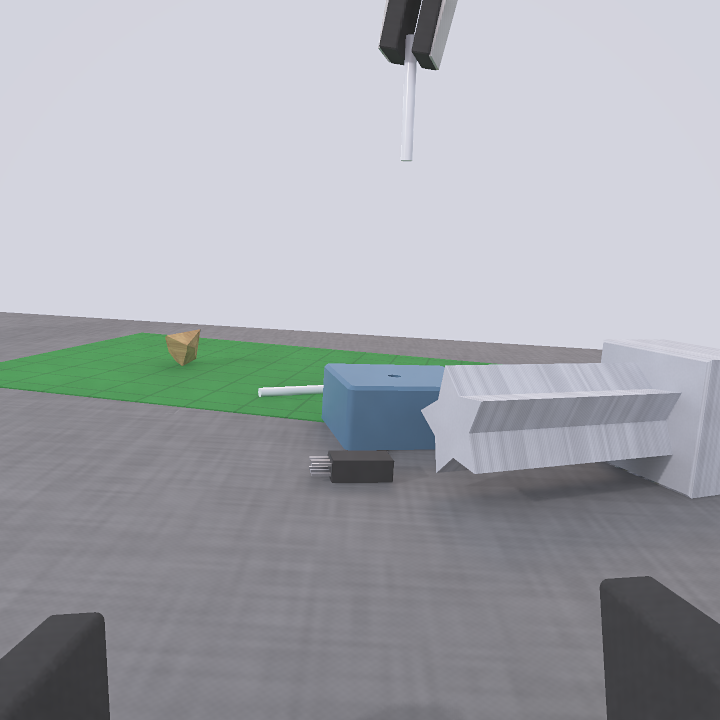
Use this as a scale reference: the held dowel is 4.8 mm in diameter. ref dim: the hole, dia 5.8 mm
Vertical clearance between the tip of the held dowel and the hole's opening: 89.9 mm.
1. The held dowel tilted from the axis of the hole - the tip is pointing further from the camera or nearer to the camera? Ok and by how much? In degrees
0.3° nearer
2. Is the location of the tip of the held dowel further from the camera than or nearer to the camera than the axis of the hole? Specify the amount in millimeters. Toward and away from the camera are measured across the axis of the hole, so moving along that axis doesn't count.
Unclear from this view: probably between 15.0 mm nearer and 4.0 mm nearer. A closer look or another angle would help.
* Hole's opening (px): (394, 376)
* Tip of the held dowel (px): (406, 160)
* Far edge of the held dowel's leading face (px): (406, 161)
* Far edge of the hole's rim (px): (394, 374)
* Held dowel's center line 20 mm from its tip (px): (408, 109)
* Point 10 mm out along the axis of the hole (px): (396, 353)
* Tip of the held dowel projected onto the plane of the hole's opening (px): (391, 378)
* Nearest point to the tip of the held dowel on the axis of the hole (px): (409, 162)
